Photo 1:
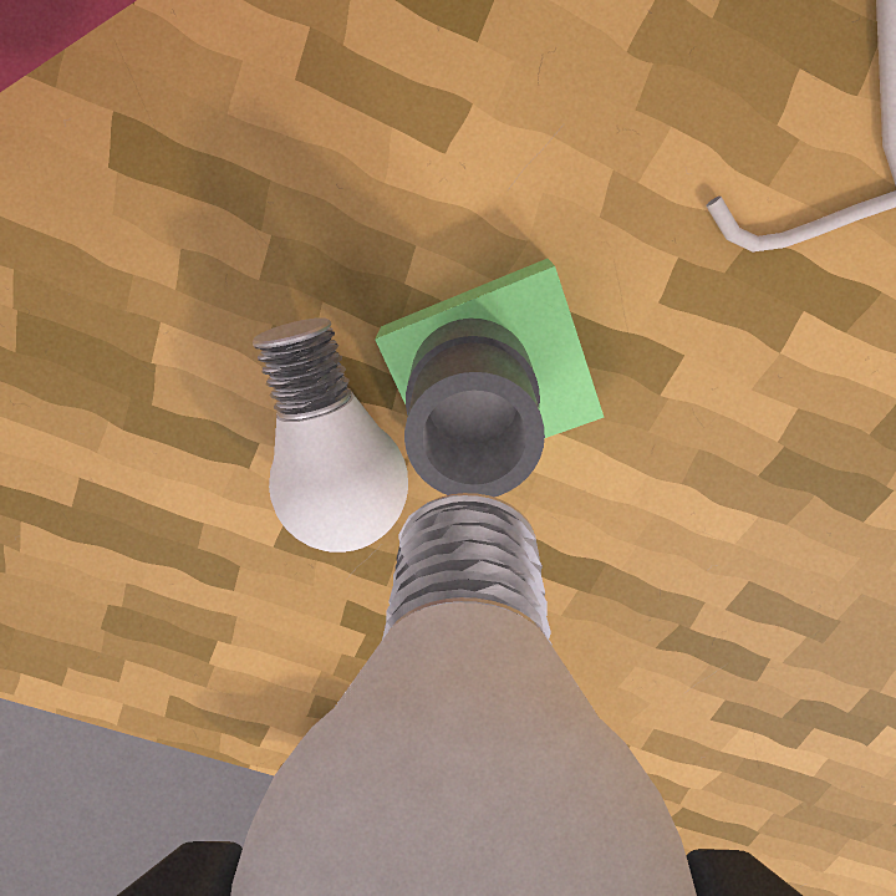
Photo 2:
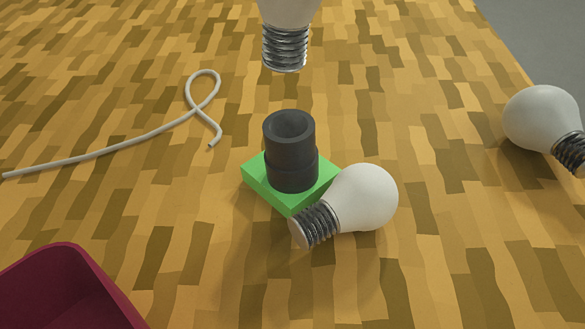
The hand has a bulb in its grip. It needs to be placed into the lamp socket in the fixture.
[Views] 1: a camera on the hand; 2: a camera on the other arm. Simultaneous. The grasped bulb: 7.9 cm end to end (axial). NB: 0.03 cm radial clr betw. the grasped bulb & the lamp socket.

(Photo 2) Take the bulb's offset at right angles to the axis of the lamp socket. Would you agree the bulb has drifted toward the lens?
Yes

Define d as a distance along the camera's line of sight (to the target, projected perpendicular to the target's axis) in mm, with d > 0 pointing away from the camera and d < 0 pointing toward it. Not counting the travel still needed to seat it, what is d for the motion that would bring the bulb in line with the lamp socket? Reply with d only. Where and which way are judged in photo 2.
2.2

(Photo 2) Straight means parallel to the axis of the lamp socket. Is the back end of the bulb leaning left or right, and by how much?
Right, 8°
